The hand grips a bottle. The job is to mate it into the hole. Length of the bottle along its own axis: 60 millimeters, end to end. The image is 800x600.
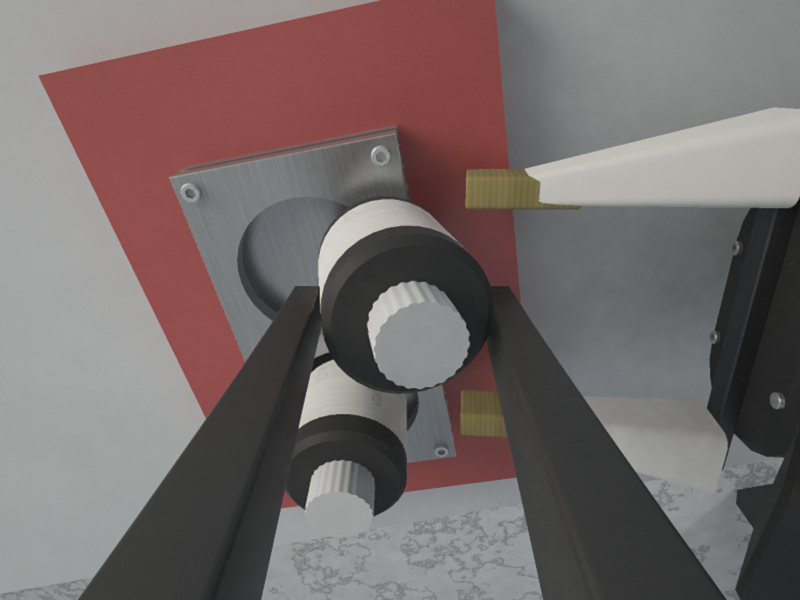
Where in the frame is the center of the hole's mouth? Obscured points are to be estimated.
(313, 270)
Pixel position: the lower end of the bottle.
(383, 259)
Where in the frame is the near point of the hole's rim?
(328, 199)
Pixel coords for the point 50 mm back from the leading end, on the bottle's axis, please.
(413, 326)
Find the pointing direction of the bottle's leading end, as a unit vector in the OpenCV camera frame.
[-0.17, -0.38, 0.91]
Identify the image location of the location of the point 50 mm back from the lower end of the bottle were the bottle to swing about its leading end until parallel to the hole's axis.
(375, 347)
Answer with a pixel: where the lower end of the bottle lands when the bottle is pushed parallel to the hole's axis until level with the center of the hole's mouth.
(383, 252)
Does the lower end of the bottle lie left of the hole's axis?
no
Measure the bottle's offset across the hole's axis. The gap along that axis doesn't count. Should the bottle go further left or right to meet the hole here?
left
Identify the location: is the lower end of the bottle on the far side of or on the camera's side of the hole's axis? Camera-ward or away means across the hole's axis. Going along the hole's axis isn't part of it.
camera's side
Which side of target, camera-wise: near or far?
Near.
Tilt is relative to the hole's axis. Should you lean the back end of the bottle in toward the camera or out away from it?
away
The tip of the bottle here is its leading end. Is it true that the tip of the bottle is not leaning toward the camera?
Yes
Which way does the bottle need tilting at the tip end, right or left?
Right
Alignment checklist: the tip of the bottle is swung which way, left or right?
left
